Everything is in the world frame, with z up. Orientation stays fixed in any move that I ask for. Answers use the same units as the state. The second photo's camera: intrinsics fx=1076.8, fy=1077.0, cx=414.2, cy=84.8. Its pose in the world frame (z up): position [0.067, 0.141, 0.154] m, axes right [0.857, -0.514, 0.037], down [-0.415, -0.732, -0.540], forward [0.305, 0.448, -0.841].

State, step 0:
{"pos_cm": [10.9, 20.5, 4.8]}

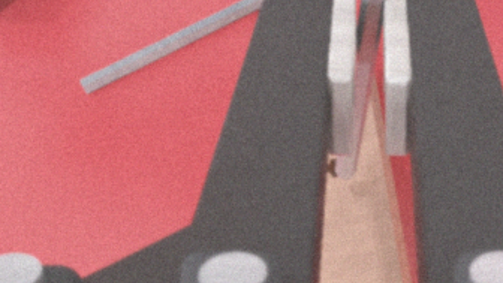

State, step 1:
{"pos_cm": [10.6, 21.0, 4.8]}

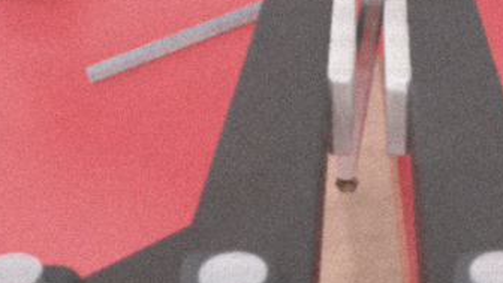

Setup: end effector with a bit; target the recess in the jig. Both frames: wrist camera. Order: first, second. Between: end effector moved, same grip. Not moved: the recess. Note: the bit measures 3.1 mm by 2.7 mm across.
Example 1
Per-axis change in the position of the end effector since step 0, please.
[-0.3, 0.5, 0.0]
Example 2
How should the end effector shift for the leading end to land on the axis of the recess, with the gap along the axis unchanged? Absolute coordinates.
[10.7, 21.1, 4.8]
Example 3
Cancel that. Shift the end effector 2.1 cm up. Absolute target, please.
[10.6, 21.0, 6.9]
